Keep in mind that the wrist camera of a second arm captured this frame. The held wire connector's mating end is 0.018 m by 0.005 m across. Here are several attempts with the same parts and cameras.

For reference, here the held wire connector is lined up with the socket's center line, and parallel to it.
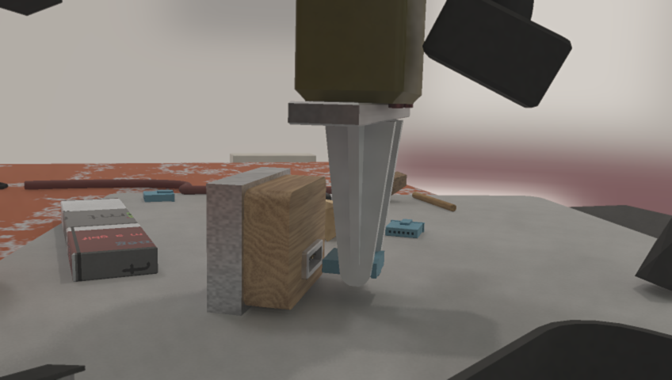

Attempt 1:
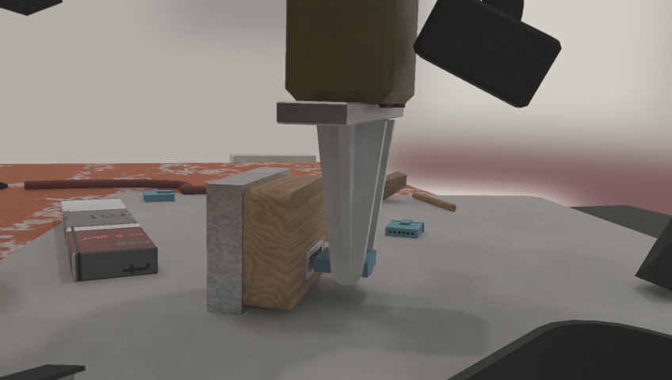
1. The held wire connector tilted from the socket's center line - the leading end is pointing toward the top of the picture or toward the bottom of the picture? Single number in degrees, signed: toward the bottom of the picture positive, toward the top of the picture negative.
0

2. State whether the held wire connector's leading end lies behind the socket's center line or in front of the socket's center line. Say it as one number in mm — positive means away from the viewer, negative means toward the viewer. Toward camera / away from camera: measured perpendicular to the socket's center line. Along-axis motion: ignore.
0

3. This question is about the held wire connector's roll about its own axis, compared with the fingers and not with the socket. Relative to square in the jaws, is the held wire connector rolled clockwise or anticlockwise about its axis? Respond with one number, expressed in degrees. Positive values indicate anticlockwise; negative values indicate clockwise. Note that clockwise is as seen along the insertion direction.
0
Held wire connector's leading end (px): (319, 258)
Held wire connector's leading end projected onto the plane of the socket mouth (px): (315, 258)

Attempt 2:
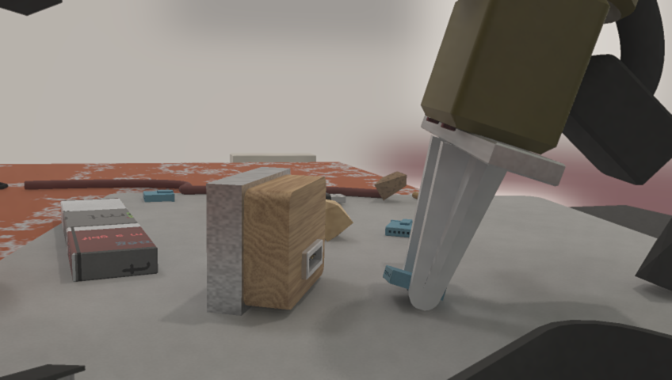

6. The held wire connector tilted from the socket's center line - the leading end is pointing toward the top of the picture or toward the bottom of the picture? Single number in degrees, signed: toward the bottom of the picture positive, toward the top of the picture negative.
-12

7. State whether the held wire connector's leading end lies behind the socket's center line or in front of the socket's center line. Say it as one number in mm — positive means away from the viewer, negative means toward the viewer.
2

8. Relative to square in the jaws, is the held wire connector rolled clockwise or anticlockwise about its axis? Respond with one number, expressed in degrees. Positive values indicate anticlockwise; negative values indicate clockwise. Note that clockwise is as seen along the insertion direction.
-12
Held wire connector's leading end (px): (387, 273)
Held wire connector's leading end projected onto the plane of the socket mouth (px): (315, 267)

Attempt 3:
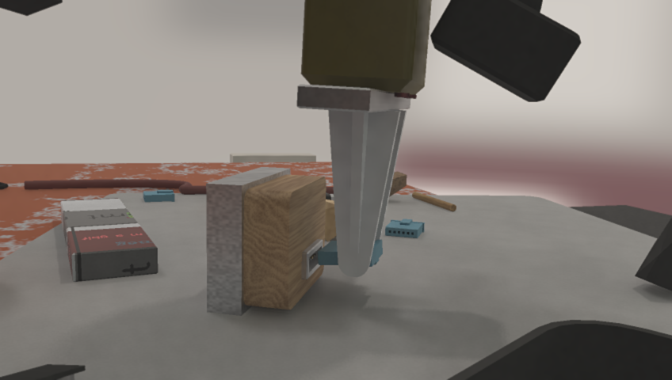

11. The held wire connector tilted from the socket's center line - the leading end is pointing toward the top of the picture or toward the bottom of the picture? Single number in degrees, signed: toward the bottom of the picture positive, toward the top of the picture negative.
4

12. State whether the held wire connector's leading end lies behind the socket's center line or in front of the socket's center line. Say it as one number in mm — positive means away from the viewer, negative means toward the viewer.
-1

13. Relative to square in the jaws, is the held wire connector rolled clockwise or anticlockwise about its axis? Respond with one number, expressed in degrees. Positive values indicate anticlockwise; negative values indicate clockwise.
0
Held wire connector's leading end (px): (324, 252)
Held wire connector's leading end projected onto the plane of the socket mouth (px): (315, 251)

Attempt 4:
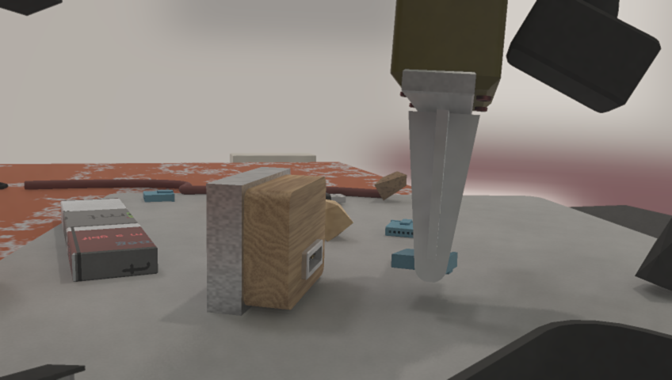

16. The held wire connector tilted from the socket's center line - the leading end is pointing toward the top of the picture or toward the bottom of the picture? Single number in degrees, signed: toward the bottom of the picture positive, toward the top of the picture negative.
-1

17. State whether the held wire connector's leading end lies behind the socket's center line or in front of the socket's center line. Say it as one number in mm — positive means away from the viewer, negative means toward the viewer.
5

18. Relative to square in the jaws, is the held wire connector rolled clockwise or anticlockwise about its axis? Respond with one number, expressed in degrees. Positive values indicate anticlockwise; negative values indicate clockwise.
0
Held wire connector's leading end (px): (398, 257)
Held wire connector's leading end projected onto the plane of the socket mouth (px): (319, 251)

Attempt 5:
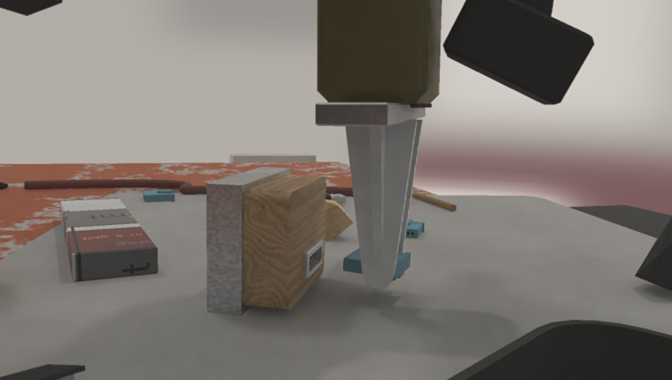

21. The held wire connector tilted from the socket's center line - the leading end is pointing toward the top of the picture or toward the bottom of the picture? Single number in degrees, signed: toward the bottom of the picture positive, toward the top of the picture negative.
-4

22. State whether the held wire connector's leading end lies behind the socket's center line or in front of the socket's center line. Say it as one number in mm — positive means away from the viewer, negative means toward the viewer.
4

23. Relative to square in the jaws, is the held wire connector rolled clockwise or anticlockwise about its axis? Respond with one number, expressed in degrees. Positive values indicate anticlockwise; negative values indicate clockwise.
1
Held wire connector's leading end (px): (351, 258)
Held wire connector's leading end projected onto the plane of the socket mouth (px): (318, 255)

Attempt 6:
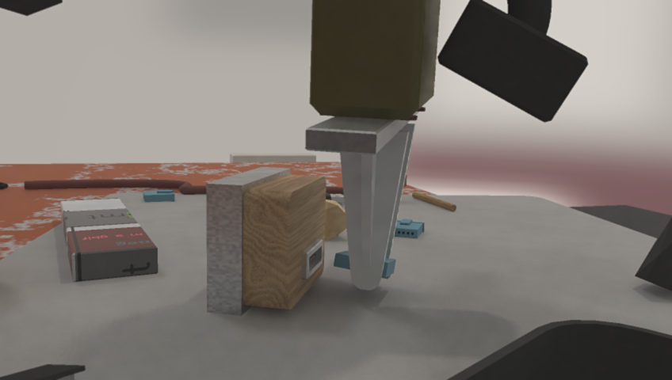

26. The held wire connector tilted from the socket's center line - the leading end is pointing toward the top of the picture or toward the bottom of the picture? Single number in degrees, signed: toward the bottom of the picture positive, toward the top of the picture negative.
-6

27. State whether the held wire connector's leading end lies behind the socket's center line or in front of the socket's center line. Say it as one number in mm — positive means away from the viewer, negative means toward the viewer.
6

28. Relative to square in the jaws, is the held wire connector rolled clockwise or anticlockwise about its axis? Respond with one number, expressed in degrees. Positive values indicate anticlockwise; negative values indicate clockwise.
-15
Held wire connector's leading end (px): (340, 258)
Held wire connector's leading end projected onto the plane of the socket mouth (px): (319, 256)

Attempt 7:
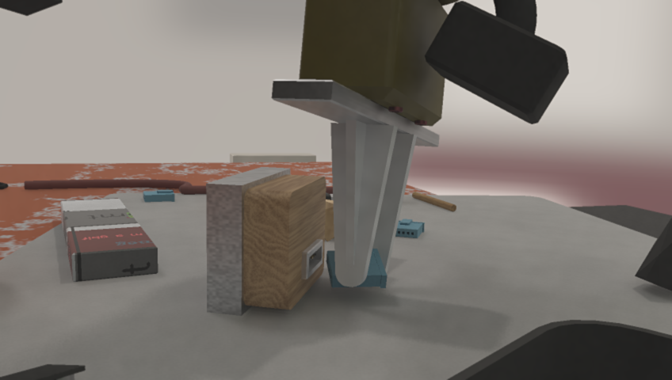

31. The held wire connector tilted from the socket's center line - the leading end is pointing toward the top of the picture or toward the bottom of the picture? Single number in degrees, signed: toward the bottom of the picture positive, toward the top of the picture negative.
6

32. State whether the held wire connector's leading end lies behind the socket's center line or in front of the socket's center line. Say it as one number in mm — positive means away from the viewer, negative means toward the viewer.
1

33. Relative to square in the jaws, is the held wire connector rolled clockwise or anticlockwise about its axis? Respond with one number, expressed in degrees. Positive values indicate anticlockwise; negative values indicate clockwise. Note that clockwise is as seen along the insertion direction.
27
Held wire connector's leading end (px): (329, 268)
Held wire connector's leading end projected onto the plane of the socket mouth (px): (315, 267)
